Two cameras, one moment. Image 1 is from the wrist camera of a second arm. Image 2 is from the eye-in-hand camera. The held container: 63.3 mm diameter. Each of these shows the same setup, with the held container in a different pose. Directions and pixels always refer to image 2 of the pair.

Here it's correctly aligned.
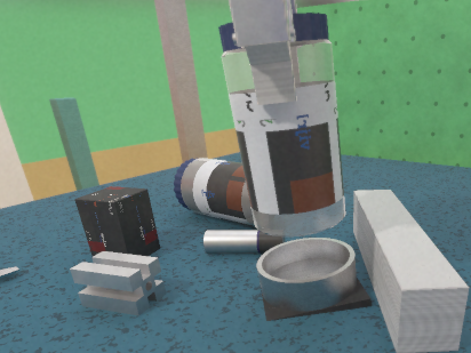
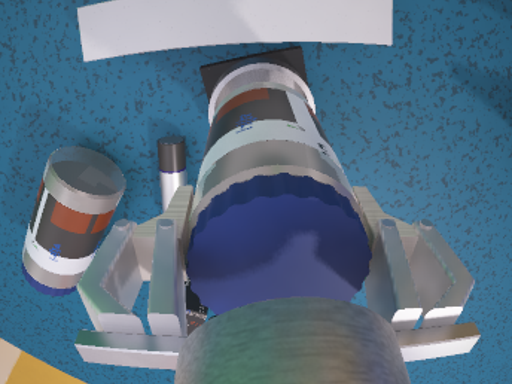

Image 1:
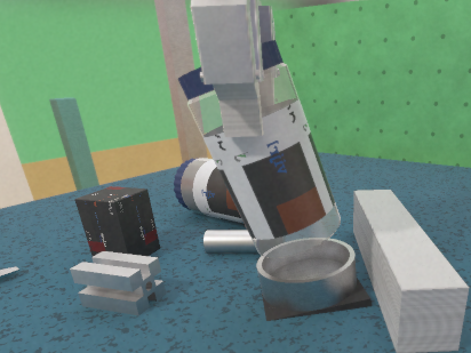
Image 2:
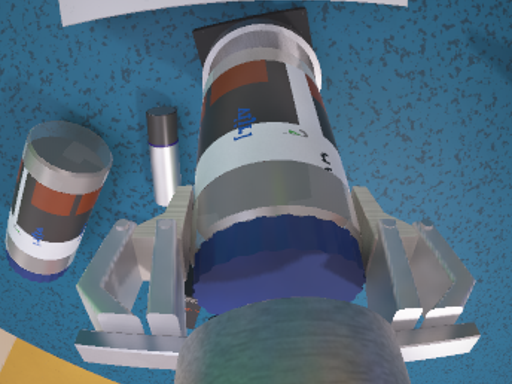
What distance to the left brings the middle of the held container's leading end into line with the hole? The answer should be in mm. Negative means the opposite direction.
-1.8
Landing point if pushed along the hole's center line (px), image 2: (259, 85)
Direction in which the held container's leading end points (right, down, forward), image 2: [-0.03, -0.80, 0.60]
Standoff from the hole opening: 17.4 mm
